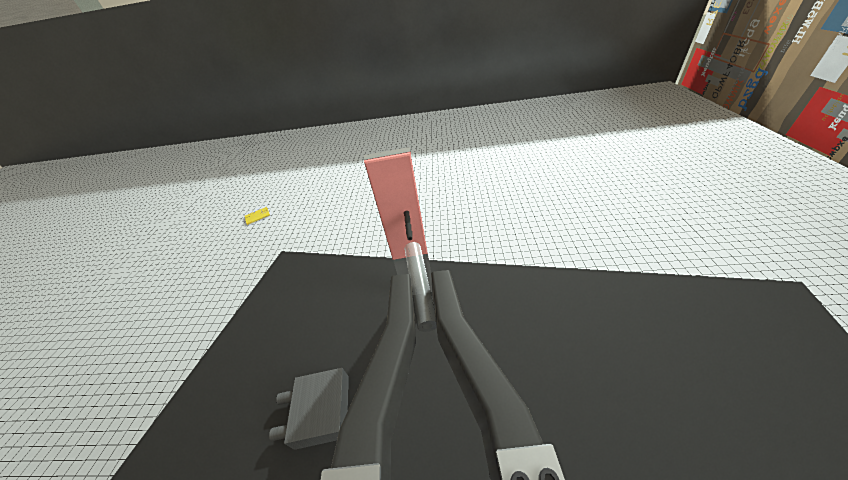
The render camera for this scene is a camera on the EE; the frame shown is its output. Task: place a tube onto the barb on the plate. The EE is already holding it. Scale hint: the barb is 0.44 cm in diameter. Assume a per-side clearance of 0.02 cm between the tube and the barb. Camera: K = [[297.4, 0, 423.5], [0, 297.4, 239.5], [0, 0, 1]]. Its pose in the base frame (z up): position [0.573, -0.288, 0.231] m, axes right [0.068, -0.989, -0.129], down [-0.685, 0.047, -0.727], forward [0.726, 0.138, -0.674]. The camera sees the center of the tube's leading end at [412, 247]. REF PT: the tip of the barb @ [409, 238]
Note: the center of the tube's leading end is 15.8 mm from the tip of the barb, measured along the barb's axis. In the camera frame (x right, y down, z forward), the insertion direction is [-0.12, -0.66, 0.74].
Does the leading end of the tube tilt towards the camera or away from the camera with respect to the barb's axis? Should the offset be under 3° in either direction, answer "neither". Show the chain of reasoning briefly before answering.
Leading end at [412, 247]
50 mm back along its center line: [426, 319]
If it were straight, that would be at [422, 319]
The difference has a component of 1.0 px away from the camera
At about 1.17 px/mm, that's 1.0 / 1.17 = 0.9 mm
Its rear end leans asin(0.9 / 50) = 1° that way, so its leading end points towards the camera
Answer: neither

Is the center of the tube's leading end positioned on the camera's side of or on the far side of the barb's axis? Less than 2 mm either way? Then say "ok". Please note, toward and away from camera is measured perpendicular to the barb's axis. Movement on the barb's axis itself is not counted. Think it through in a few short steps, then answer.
Leading end at [412, 247], barb at [409, 238]
Gap along the axis ≈ 15.8 mm
Pushed straight on, it lands at [410, 230]
Its miss has a component of 7.7 px towards the camera
Scale that way ≈ 1.17 px/mm
Offset = 7.7 / 1.17 = 6.6 mm
Answer: camera's side

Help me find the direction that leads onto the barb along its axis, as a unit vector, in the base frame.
[0.98, 0.19, 0.00]

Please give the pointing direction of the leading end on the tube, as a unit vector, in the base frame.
[0.97, 0.23, 0.02]

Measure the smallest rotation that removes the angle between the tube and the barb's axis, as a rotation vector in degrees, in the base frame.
[0, 1, -2]

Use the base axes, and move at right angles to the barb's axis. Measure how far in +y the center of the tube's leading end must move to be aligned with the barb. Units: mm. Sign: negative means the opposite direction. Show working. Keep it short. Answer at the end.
Move right ≈ -0.9 mm, along [0.19, -0.98, -0.06]
Move away from the camera ≈ 6.6 mm, along [-0.01, 0.06, -1.00]
y: -0.9 × -0.98 + 6.6 × 0.06 = 1.3 mm
Answer: +1.3

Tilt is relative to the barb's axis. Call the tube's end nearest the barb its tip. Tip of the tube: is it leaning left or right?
Left.

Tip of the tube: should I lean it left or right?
Right.

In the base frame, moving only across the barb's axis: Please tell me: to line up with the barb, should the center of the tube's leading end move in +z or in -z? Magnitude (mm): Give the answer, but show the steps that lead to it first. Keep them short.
Move right ≈ -0.9 mm, along [0.19, -0.98, -0.06]
Move away from the camera ≈ 6.6 mm, along [-0.01, 0.06, -1.00]
z: -0.9 × -0.06 + 6.6 × -1.0 = -6.5 mm
Answer: 6.5 mm -z

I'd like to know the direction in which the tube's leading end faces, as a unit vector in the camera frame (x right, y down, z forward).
[-0.16, -0.67, 0.72]

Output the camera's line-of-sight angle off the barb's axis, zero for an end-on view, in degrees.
42

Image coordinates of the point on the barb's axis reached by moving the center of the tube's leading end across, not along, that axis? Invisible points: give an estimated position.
[412, 255]
